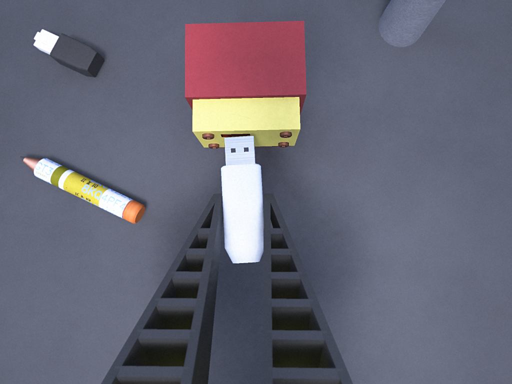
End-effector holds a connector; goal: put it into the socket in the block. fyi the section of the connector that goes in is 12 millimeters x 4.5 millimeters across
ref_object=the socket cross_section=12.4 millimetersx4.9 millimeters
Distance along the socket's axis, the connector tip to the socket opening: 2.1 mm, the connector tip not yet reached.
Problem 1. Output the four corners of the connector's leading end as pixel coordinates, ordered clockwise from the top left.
(224, 137), (253, 135), (254, 138), (225, 139)
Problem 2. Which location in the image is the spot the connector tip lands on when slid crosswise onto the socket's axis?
(235, 140)
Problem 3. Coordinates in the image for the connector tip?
(239, 137)
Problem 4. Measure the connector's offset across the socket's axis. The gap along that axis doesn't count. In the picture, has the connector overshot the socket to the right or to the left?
It has overshot to the right.
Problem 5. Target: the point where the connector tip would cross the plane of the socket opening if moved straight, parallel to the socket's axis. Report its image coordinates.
(239, 132)
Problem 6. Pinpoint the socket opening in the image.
(235, 135)
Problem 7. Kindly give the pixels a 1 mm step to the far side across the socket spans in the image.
0.6
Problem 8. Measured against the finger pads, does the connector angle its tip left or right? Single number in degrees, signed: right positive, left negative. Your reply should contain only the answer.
-3.4
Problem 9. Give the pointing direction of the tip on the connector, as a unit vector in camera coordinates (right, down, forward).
[-0.06, -0.99, 0.11]
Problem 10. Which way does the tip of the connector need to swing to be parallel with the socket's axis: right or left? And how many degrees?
Right, 2.4 deg
